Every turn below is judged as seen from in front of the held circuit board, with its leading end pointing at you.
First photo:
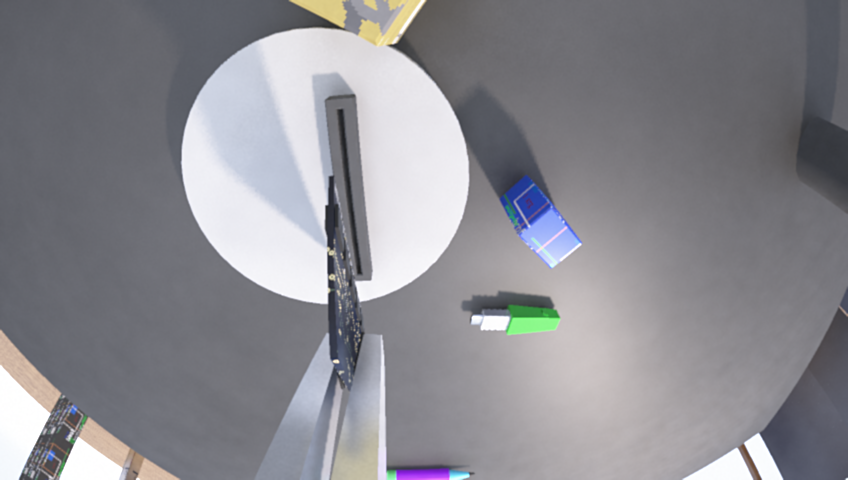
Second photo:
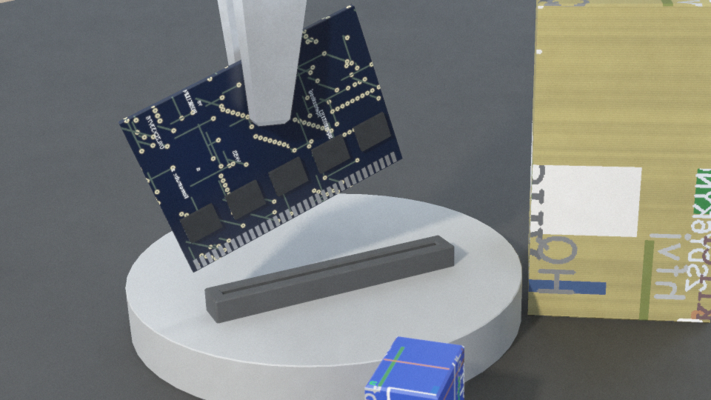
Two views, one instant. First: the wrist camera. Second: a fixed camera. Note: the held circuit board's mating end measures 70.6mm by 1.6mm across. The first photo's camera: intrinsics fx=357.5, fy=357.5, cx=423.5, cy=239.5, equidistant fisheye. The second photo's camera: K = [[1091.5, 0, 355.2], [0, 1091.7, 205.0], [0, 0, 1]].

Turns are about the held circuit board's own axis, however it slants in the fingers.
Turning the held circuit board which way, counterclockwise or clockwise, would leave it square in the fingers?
Clockwise
